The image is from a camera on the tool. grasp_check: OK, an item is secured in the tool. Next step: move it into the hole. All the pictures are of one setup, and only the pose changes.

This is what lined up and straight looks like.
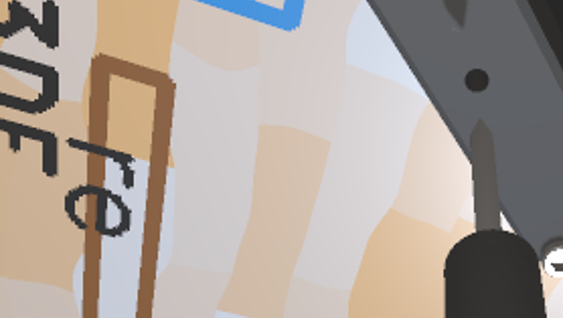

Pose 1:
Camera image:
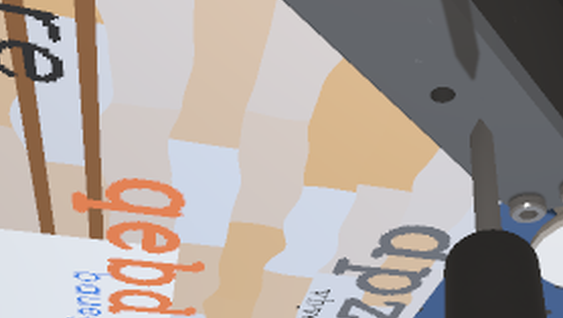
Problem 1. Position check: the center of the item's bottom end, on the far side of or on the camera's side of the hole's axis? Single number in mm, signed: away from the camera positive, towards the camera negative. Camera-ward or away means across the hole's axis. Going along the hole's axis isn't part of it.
0
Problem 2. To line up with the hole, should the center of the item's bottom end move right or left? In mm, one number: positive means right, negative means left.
-5
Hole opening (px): (442, 94)
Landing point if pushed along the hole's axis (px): (478, 92)

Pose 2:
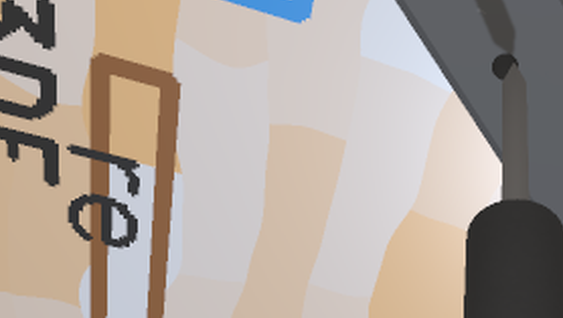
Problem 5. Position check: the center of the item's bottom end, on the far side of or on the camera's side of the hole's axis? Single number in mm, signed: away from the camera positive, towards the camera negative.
-1
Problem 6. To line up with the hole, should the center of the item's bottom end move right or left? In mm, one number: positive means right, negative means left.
-1
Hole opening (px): (505, 66)
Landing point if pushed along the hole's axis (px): (513, 60)
